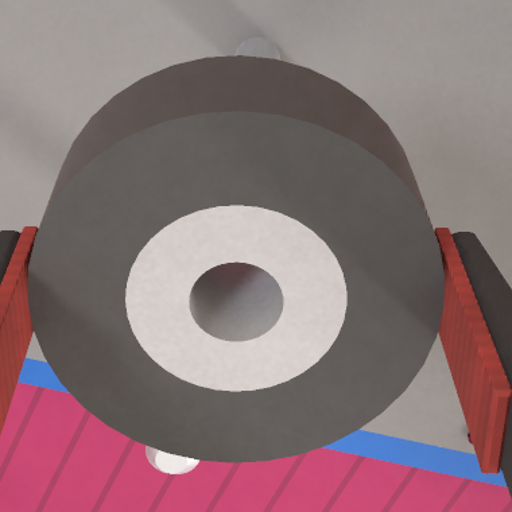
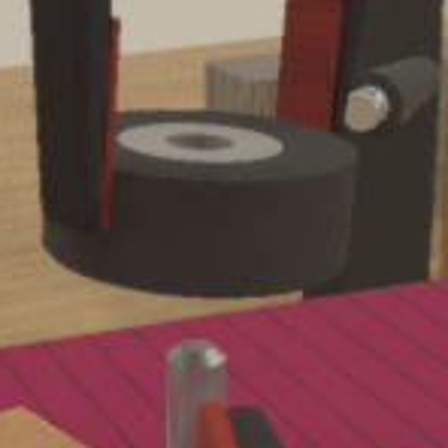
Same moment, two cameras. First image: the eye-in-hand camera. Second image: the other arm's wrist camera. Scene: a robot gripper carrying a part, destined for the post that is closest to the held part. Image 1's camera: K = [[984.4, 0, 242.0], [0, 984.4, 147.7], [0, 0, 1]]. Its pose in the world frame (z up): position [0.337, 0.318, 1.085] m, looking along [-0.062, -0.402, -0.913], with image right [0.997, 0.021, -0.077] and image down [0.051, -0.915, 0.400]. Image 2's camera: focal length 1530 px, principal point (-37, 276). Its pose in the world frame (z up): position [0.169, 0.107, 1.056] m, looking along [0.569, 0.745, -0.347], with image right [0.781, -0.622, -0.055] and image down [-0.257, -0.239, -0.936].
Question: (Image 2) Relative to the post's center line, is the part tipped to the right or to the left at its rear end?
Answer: right
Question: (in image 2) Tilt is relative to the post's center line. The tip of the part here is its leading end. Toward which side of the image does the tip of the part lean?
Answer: Left
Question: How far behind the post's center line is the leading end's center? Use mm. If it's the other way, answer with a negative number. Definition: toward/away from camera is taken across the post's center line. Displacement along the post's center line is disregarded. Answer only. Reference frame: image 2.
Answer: 3.2
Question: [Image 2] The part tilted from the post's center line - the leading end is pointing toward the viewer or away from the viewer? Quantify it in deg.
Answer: toward, 2°
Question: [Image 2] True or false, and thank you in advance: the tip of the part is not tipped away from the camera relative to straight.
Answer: True
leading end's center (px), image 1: (236, 225)
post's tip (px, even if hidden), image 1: (230, 192)
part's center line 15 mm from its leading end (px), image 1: (236, 292)
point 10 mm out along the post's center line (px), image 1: (224, 226)
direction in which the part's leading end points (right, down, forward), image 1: [0.00, -0.43, 0.91]
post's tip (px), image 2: (195, 345)
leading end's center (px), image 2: (191, 251)
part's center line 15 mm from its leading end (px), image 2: (198, 155)
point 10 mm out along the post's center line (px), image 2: (195, 284)
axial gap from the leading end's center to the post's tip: 14.3 mm
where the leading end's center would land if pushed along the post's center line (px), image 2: (191, 337)
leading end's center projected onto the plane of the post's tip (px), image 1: (245, 176)
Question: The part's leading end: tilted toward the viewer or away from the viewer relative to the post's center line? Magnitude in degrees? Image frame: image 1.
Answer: toward, 1°
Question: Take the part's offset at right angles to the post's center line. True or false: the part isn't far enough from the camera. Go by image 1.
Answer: True
